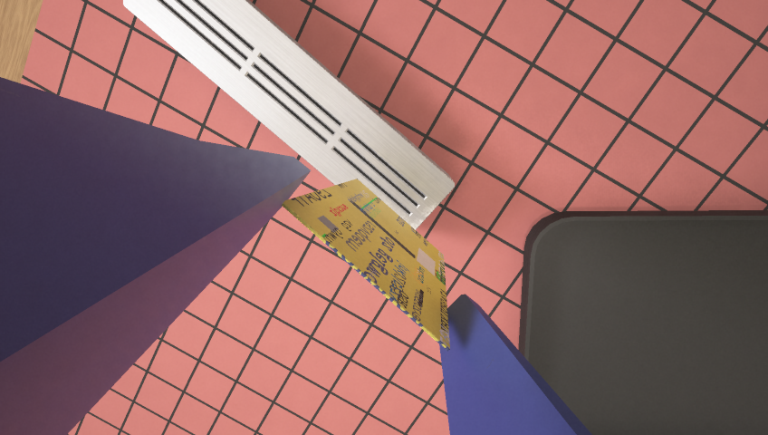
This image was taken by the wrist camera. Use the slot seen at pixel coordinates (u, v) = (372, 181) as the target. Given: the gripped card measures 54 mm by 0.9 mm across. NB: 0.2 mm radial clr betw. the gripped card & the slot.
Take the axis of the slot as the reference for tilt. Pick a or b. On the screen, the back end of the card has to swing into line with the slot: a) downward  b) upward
a
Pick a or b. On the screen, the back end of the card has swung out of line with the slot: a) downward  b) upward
b
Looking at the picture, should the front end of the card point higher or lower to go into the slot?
higher
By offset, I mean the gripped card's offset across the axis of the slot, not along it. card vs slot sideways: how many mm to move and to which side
16.8 mm, left
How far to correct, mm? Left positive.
16.8 mm
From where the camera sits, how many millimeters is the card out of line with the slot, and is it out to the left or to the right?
16.8 mm, to the right
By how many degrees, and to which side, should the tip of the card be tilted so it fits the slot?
2° to the left
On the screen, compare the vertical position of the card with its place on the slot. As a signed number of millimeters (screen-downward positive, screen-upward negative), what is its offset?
+13.2 mm
